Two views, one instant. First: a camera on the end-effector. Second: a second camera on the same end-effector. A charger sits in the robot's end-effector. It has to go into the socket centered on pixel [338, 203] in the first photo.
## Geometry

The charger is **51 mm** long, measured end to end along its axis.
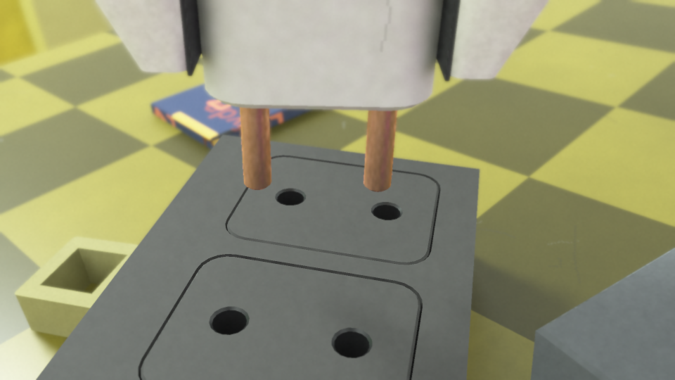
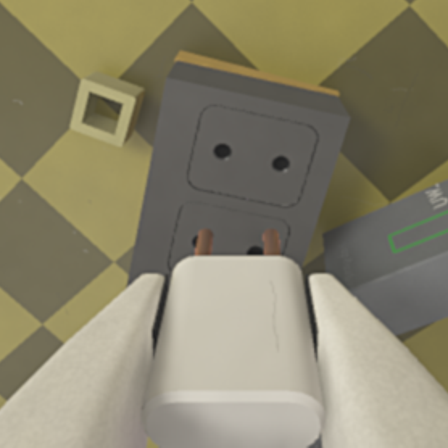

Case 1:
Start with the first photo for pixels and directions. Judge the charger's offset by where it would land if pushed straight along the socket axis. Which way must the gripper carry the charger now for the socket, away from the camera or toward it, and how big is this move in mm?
Away from the camera, 16.5 mm.
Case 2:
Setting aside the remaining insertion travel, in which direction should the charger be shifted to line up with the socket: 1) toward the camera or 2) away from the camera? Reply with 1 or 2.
2
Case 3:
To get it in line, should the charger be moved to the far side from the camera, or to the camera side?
To the far side from the camera, 16.5 mm.
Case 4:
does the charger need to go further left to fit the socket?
no
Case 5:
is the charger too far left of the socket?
yes
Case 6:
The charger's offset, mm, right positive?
-3.7 mm
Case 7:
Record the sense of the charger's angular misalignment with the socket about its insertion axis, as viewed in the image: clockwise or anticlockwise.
anticlockwise
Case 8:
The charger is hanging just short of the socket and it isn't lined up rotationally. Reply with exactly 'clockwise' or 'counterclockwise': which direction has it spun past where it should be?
counterclockwise
